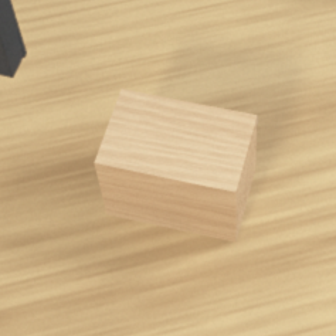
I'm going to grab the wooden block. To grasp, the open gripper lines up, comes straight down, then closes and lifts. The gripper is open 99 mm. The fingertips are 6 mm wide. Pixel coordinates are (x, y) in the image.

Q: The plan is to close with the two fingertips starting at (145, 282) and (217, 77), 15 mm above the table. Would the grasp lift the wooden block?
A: Yes.
